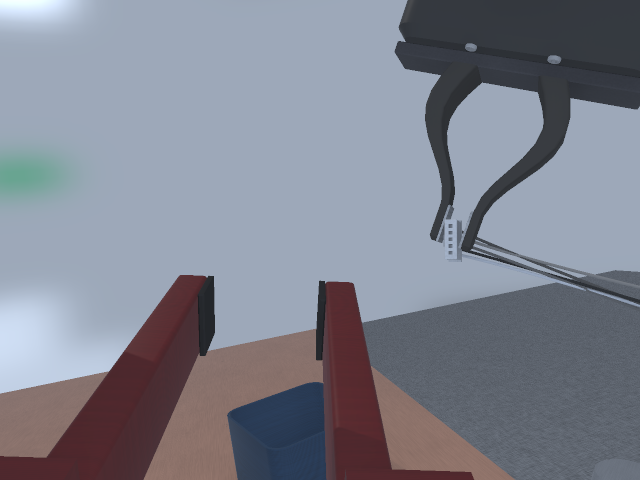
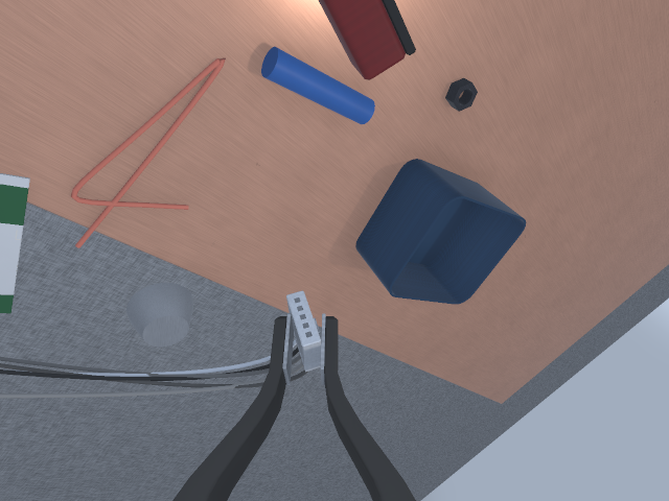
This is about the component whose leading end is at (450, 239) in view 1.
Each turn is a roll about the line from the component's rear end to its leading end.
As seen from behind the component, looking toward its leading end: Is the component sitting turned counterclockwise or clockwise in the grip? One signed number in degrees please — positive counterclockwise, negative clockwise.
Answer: -19.2

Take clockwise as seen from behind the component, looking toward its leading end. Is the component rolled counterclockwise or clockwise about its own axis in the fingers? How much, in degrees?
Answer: clockwise, 19.2°
